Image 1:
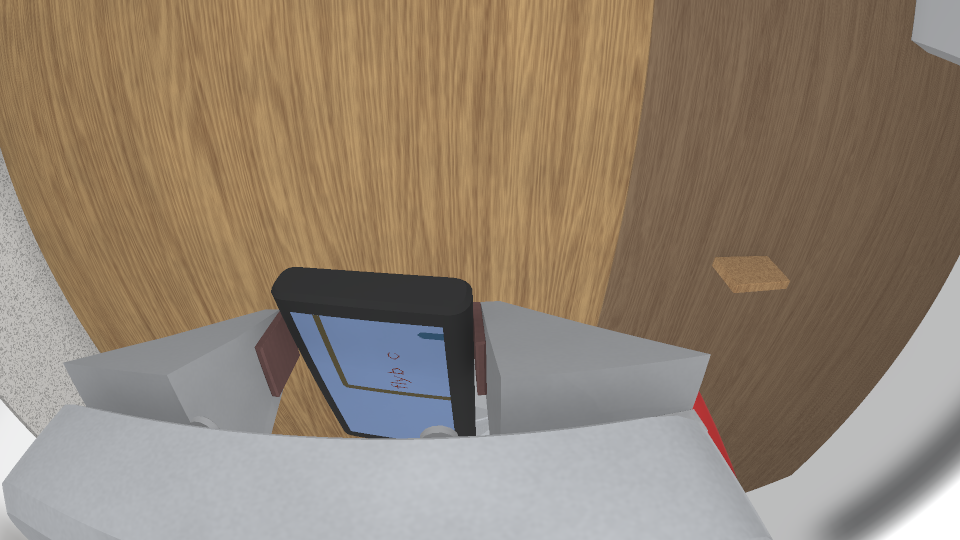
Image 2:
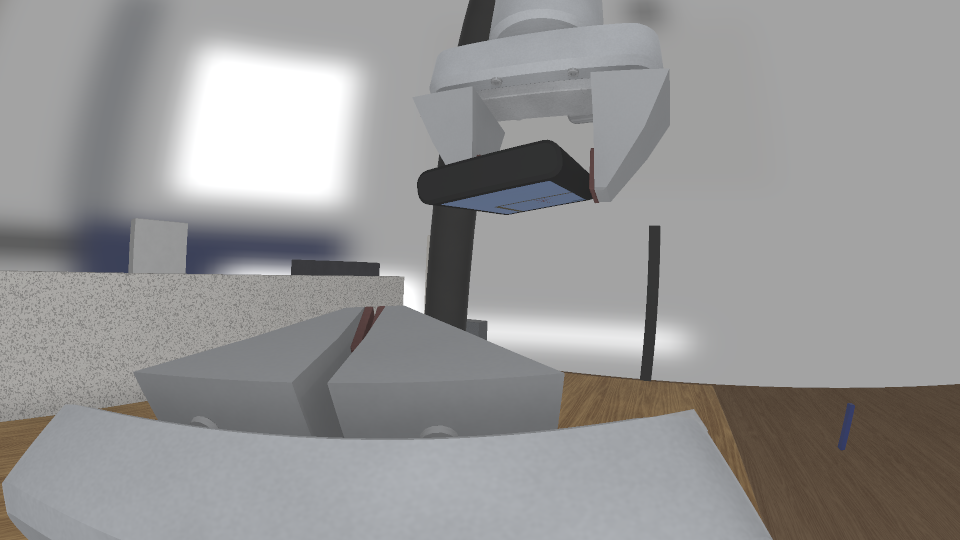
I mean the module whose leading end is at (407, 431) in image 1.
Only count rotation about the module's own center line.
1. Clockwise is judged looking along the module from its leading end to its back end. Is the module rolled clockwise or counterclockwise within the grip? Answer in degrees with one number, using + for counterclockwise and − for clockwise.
10

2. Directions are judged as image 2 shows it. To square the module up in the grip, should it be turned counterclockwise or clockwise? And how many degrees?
10 degrees clockwise

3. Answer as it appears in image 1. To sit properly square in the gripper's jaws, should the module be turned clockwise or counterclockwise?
Counterclockwise

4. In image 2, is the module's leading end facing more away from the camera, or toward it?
Toward
